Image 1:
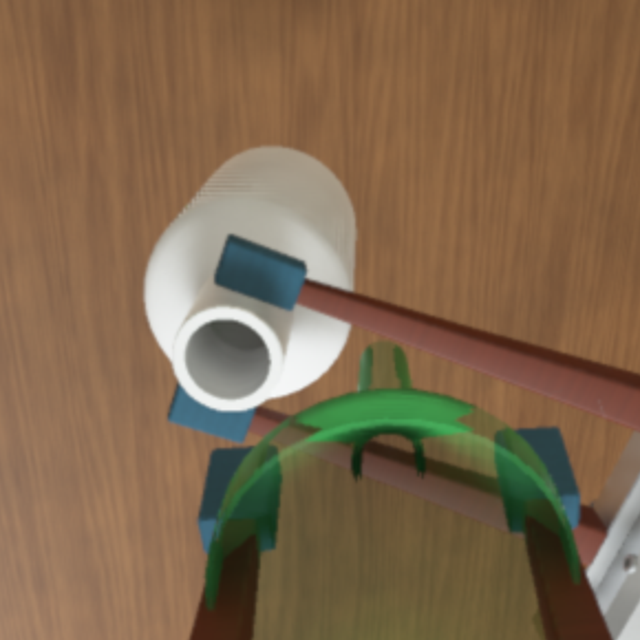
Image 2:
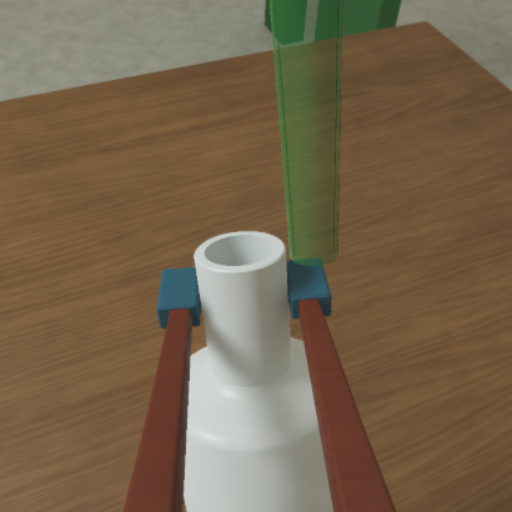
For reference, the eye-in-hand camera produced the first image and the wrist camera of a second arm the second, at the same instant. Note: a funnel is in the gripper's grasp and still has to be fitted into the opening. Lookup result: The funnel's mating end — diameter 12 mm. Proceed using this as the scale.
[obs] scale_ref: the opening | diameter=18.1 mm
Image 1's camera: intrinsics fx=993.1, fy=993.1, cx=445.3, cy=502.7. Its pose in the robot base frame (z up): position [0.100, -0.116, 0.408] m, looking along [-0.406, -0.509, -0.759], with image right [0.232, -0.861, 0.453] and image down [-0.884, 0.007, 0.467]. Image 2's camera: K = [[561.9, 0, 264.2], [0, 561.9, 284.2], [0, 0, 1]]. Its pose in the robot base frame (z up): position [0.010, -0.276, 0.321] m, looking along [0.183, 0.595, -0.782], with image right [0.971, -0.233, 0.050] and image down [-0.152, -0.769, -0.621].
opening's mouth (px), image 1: (227, 360)
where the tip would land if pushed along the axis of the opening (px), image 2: (315, 303)

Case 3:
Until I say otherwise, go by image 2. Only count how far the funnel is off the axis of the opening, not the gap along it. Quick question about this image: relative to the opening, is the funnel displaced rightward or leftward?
It's displaced rightward.

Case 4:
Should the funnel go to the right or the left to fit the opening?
It should go to the left.
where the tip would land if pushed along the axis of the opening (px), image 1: (382, 346)
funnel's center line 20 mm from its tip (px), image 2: (311, 156)
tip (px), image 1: (383, 363)

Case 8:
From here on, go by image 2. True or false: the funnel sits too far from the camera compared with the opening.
False
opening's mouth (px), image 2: (239, 249)
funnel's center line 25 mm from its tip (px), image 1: (386, 409)
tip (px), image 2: (313, 255)

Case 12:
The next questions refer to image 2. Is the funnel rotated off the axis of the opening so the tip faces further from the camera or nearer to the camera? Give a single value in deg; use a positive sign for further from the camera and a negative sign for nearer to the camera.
0
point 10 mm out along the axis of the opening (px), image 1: (221, 376)
